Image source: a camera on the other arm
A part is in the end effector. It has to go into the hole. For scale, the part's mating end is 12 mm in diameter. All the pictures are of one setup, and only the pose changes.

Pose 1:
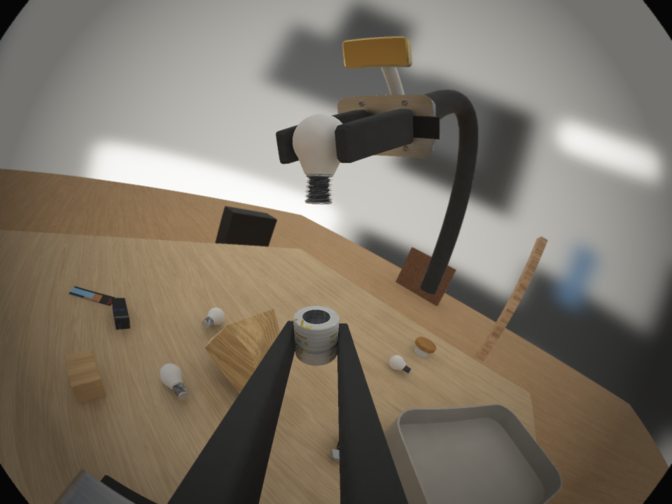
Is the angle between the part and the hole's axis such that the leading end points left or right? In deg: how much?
0 degrees
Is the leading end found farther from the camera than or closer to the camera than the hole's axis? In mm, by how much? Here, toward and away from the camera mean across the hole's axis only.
0.0 mm
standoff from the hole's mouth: 53.3 mm

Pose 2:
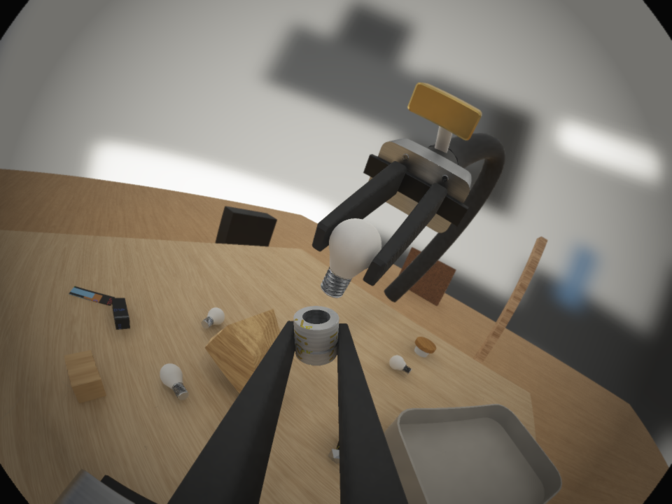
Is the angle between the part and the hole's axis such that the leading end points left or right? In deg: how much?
left, 21 degrees
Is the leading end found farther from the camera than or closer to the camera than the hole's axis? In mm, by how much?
farther, 4.5 mm
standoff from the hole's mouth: 12.1 mm

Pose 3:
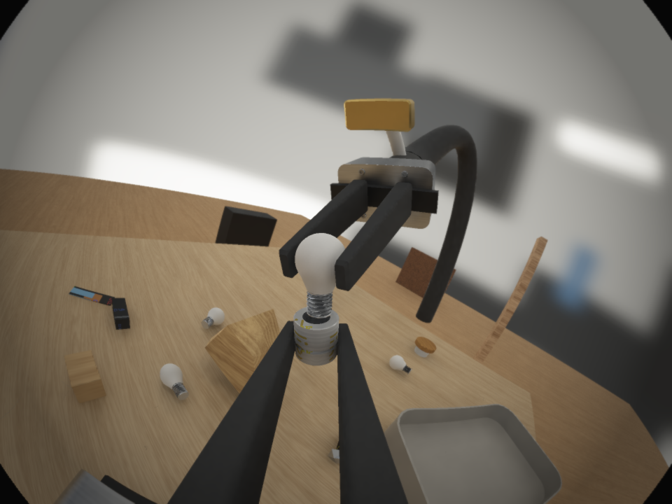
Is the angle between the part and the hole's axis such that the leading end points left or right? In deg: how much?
left, 1 degree
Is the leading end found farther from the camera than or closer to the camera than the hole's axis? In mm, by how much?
closer, 2.0 mm
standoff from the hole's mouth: 3.3 mm

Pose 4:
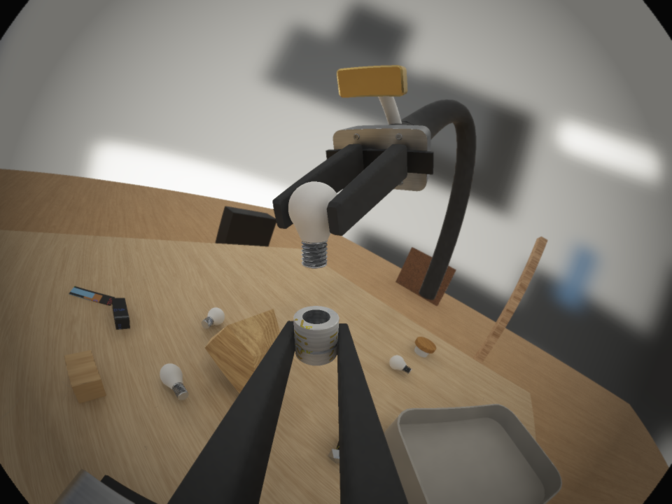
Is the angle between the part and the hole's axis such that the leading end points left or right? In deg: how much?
right, 1 degree
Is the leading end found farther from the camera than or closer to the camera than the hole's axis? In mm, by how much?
farther, 4.7 mm
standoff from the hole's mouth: 24.9 mm

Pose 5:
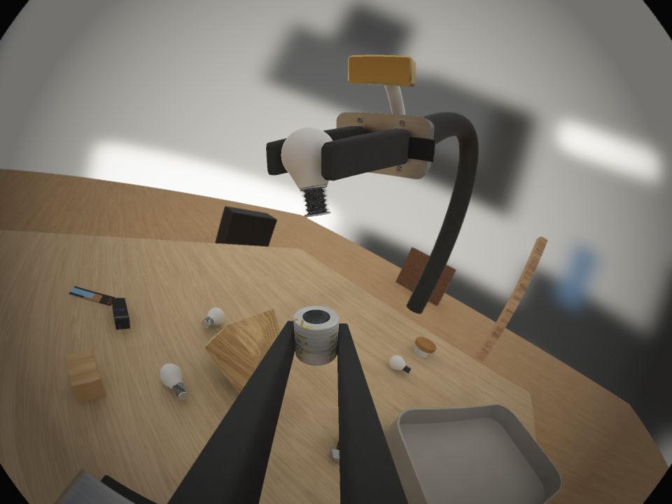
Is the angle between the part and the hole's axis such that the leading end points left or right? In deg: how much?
right, 10 degrees
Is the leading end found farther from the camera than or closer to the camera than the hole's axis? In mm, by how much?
closer, 0.5 mm
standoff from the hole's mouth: 48.3 mm

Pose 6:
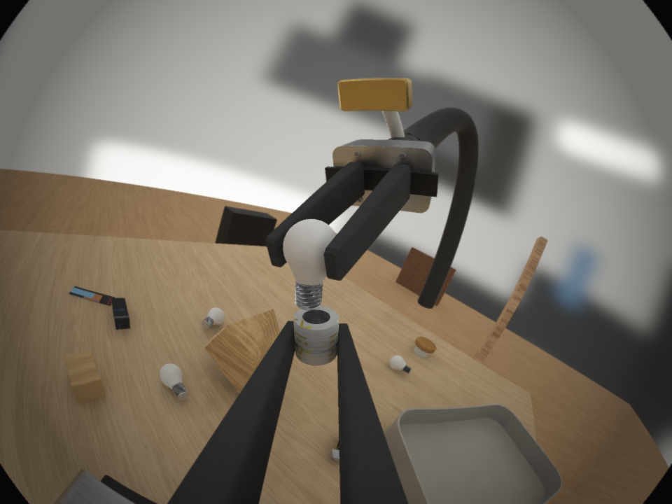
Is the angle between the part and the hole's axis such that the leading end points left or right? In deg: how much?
left, 3 degrees
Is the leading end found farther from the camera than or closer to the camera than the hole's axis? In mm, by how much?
closer, 6.1 mm
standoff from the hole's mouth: 10.1 mm
